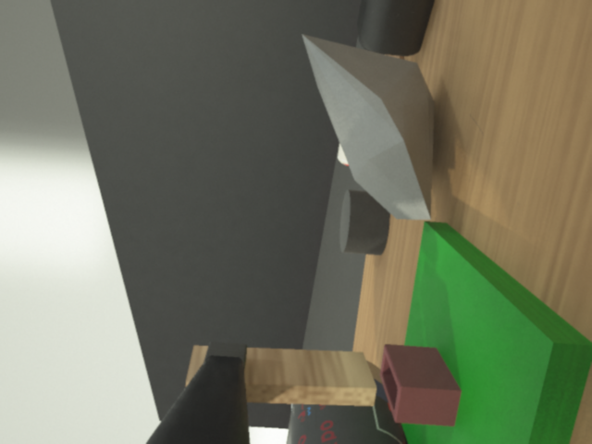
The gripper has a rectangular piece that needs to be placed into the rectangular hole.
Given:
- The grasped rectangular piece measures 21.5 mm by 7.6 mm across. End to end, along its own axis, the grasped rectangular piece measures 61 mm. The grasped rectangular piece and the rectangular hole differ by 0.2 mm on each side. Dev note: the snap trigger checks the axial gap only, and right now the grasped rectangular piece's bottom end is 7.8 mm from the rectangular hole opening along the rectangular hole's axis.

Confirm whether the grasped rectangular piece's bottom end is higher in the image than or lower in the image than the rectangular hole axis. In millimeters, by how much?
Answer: 0.5 mm higher
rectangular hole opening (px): (389, 380)
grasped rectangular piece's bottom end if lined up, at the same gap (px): (367, 378)
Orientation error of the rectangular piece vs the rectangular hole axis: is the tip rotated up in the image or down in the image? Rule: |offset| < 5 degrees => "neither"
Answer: neither
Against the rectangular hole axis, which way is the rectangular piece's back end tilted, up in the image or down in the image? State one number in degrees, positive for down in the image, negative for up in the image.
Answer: 2
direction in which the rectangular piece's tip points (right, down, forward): [0.99, 0.06, 0.10]
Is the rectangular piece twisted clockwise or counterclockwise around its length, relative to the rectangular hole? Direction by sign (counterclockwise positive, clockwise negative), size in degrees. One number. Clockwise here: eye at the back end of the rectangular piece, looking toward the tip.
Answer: -2
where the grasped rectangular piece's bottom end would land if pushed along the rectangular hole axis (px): (390, 379)
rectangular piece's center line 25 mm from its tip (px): (296, 375)
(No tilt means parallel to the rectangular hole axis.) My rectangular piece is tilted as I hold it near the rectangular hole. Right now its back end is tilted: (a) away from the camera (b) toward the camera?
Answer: b
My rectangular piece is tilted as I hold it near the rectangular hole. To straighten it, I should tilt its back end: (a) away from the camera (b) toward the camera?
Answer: a
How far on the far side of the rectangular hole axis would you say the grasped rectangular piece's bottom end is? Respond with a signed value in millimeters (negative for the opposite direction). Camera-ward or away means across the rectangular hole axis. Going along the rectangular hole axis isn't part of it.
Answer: -1.4
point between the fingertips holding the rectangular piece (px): (227, 367)
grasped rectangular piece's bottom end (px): (367, 377)
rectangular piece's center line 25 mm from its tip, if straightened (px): (296, 372)
